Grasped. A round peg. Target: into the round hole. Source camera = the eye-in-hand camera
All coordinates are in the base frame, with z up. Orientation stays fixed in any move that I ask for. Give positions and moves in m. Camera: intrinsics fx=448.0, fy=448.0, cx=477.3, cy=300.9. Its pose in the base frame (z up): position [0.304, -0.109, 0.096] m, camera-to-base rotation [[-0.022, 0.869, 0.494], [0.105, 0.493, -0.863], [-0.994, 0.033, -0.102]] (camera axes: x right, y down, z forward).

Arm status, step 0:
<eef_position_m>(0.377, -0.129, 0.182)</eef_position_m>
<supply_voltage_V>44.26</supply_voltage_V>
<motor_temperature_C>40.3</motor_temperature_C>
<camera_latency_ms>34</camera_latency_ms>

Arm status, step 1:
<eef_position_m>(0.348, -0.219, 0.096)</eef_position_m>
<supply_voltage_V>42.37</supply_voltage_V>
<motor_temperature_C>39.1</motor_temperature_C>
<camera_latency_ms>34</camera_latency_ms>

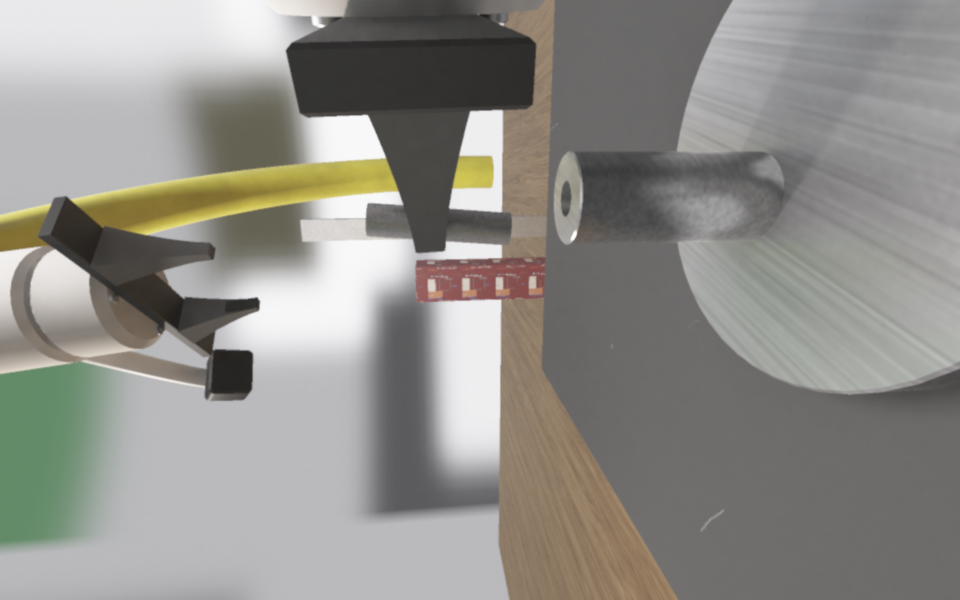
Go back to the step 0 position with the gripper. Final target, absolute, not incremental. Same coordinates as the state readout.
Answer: (0.377, -0.129, 0.182)
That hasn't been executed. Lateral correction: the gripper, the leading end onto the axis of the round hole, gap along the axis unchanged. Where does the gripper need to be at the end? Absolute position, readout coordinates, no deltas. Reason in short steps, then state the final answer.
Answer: Now at (0.348, -0.219, 0.096)
Move by (-0.009, 0.003, 0.000)
x: 0.348 - 0.009 = 0.339
y: -0.219 + 0.003 = -0.216
z: 0.096 + 0.000 = 0.096
Final answer: (0.339, -0.216, 0.096)
